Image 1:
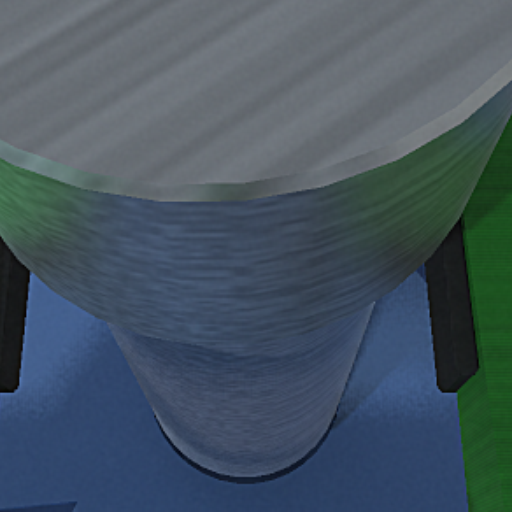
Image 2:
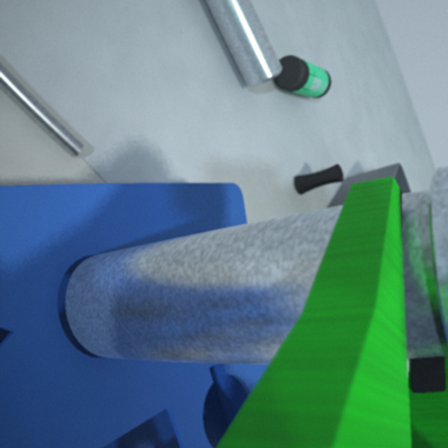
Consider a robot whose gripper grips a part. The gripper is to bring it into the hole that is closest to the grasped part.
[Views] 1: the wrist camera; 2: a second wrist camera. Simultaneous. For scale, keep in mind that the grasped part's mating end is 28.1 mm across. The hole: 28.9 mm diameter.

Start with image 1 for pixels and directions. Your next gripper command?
It's lined up and straight, so slide it straight in.
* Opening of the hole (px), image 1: (245, 377)
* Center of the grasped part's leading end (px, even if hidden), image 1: (244, 374)
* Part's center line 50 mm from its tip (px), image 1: (238, 276)
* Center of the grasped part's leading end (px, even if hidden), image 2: (103, 306)
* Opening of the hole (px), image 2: (99, 306)
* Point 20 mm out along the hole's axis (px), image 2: (141, 304)
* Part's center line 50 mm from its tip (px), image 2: (235, 295)
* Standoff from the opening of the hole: 3 mm
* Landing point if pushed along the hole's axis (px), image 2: (98, 306)
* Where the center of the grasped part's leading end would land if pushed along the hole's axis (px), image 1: (244, 377)

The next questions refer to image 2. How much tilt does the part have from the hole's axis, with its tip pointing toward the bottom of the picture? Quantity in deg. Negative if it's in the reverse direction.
+1

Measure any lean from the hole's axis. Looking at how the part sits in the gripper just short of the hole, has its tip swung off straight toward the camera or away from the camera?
Its tip has swung 2° away from the camera.

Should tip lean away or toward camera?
toward
